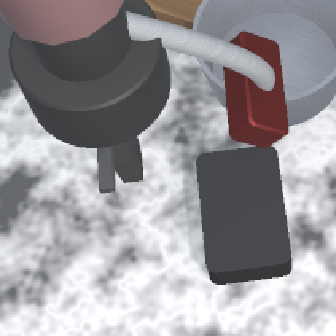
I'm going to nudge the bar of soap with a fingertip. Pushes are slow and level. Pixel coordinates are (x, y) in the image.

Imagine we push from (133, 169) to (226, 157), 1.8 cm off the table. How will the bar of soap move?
It slides, and turns clockwise by about 25° (seen from above).
